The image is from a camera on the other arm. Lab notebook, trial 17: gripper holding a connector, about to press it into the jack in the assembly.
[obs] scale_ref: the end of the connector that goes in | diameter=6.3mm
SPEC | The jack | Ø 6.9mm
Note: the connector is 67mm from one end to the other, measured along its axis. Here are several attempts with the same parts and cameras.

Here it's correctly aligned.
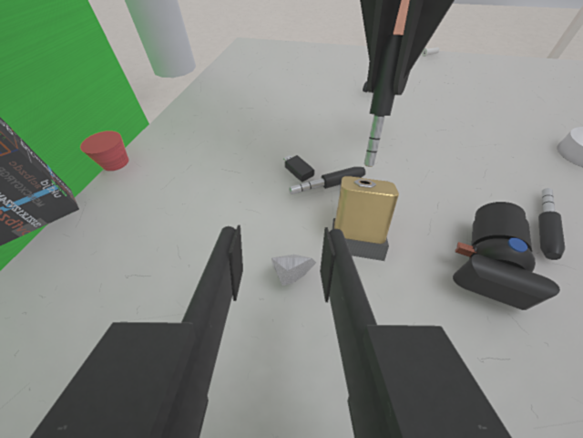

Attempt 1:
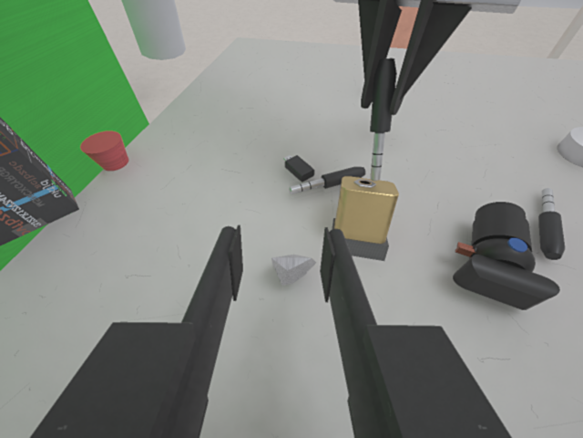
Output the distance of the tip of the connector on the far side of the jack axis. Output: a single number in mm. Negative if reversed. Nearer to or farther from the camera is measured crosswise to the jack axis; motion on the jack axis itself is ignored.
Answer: 2.9
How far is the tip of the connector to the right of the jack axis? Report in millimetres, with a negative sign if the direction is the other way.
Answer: 5.7

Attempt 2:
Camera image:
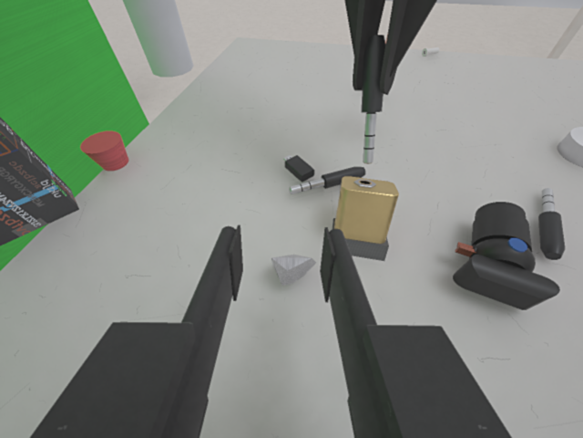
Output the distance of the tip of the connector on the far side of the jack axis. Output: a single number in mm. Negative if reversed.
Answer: 3.0
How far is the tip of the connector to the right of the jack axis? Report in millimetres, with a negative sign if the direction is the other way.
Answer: -0.8

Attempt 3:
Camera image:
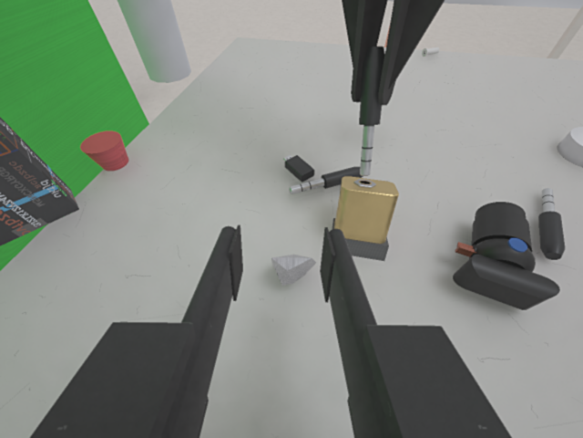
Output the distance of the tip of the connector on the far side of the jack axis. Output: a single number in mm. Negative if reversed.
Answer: -3.7
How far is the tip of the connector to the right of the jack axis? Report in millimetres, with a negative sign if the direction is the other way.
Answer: -1.1

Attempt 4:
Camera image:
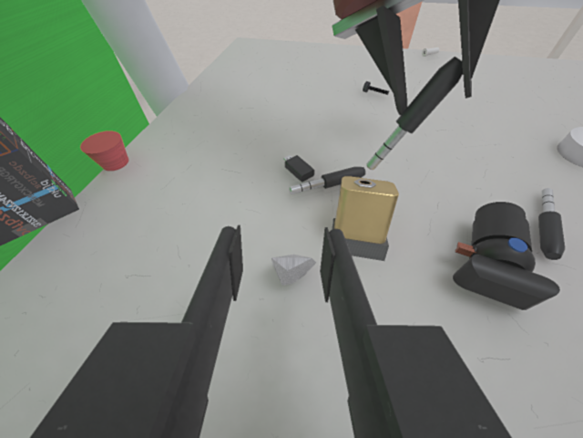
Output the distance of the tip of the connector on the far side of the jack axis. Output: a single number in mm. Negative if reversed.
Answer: 2.5
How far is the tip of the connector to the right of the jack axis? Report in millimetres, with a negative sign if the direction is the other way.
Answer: 0.7

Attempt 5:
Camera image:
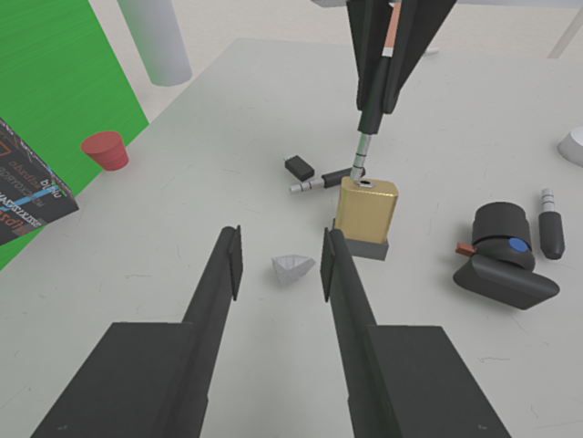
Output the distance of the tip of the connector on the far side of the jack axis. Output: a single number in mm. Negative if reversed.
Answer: -4.1
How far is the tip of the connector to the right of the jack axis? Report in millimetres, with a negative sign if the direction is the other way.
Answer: -6.9

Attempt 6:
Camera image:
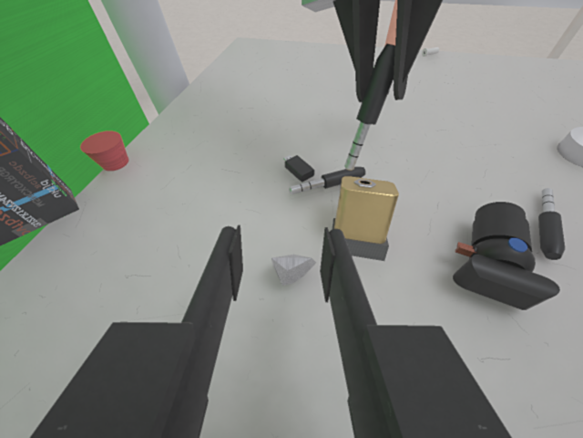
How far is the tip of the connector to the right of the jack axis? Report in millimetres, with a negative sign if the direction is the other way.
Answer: -11.8

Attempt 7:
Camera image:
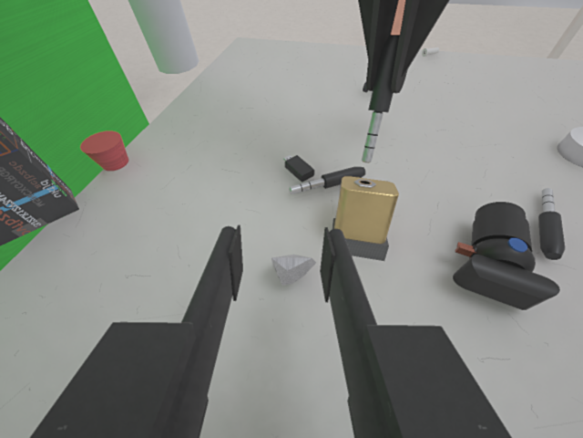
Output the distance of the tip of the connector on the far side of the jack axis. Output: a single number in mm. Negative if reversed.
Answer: 3.2
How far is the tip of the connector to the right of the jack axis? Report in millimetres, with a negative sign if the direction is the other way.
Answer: -2.1
